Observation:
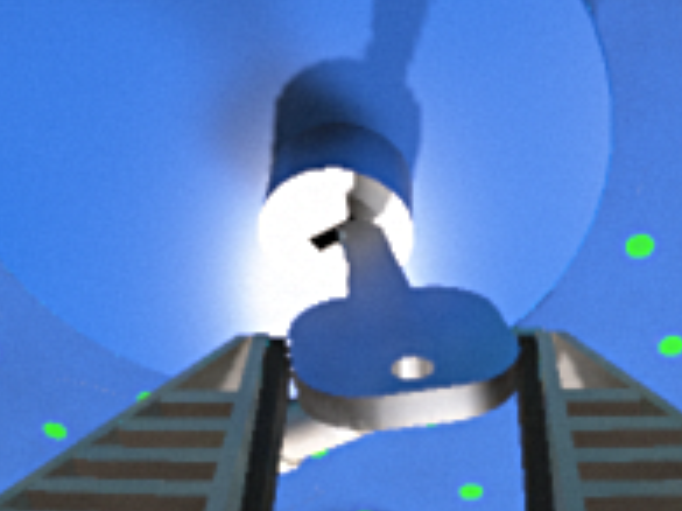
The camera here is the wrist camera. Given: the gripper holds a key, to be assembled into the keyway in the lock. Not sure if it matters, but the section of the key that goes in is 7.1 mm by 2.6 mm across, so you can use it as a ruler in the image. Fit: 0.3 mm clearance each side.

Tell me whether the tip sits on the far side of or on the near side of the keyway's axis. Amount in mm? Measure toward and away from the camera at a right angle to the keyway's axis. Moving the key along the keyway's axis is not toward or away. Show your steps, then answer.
Tip at [353, 229], keyway at [335, 234]
Gap along the axis ≈ 0.7 mm
Pushed straight in, it lands at [353, 226]
Its miss has a component of 10.2 px to the near side
Scale that way ≈ 6.05 px/mm
Offset = 10.2 / 6.05 = 1.7 mm
Answer: Near side, 1.7 mm
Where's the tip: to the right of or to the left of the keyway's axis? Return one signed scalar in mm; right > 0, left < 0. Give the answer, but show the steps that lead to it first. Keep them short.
Tip at [353, 229], keyway at [335, 234]
Gap along the axis ≈ 0.7 mm
Pushed straight in, it lands at [353, 226]
Its miss has a component of 17.2 px right
Scale that way ≈ 7.49 px/mm
Offset = 17.2 / 7.49 = 2.3 mm
Answer: +2.3
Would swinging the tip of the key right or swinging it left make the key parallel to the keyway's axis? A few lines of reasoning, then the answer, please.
Tip at [353, 229]
30 mm back along its center line: [392, 330]
If it were straight, that would be at [339, 388]
The difference has a component of 45.5 px right
At about 9.24 px/mm, that's 45.5 / 9.24 = 4.9 mm
Its tail end leans asin(4.9 / 30) = 9° that way, so its tip points left
Answer: Right
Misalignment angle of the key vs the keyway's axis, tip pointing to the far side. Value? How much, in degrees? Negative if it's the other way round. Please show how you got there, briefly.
Tip at [353, 229]
30 mm back along its center line: [392, 330]
If it were straight, that would be at [339, 388]
The difference has a component of 53.7 px to the near side
At about 6.76 px/mm, that's 53.7 / 6.76 = 7.9 mm
Its tail end leans asin(7.9 / 30) = 15° that way, so its tip points to the far side
Answer: +15
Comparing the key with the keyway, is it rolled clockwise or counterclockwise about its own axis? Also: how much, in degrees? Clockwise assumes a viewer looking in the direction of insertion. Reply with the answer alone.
Clockwise, 30°
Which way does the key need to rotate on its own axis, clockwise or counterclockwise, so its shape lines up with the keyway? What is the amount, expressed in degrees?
Counterclockwise, 30°
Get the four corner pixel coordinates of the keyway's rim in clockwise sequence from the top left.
[305, 238], [352, 214], [365, 230], [318, 254]
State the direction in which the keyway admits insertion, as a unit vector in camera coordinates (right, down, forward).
[0.09, -0.67, 0.74]
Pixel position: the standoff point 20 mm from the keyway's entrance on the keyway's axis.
[324, 333]
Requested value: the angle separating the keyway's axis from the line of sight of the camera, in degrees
36°
